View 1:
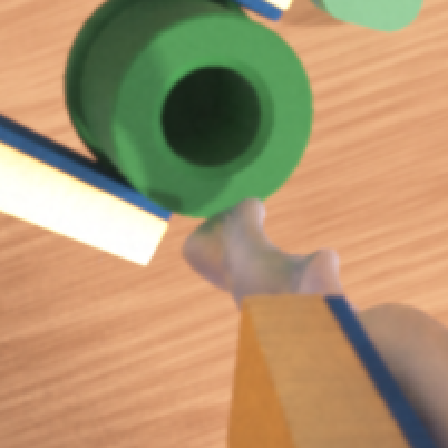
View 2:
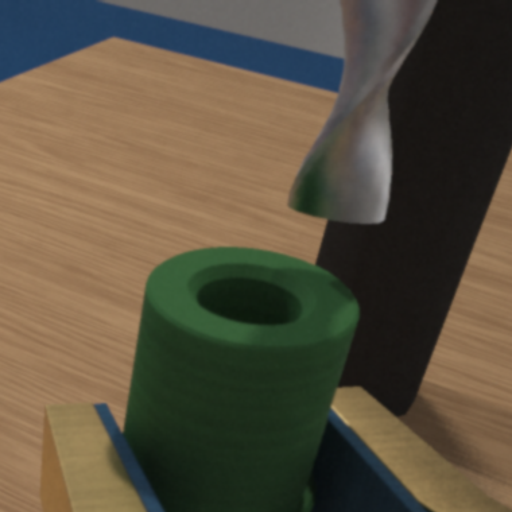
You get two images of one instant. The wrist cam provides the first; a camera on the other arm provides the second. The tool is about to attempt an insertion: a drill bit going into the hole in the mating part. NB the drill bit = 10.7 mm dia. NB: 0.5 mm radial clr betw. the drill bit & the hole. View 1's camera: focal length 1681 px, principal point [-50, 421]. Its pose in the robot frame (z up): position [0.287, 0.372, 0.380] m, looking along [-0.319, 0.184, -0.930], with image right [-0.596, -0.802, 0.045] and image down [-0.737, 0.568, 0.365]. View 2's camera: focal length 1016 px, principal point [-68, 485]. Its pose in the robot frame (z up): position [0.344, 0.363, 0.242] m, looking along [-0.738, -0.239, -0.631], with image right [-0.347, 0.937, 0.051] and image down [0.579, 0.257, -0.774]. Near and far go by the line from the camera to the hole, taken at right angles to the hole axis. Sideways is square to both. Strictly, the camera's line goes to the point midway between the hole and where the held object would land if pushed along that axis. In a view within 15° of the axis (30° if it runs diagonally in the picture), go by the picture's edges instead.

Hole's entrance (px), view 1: [213, 118]
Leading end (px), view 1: [222, 232]
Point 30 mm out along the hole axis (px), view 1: [277, 164]
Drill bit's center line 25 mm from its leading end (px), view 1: [283, 282]
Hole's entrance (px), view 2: [251, 292]
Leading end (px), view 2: [334, 212]
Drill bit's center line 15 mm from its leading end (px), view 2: [366, 77]
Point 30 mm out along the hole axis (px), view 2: [316, 11]
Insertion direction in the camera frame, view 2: [0.00, 0.77, 0.64]
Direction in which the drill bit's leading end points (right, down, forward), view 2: [0.03, 0.78, 0.63]
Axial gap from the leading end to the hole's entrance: 6.7 mm
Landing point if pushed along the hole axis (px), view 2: [320, 265]
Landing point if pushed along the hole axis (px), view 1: [210, 220]
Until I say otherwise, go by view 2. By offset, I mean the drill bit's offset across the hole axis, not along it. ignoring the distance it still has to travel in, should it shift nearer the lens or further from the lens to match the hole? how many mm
nearer the lens, 9.8 mm
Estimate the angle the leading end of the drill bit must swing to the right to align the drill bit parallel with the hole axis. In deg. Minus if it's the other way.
-2
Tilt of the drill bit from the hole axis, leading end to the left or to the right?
Right
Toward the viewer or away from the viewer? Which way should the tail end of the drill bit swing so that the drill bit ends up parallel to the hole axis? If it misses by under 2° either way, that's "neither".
neither
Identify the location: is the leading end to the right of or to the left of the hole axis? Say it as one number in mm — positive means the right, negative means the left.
6.7
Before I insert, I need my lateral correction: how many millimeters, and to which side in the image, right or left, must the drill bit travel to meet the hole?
6.7 mm, left
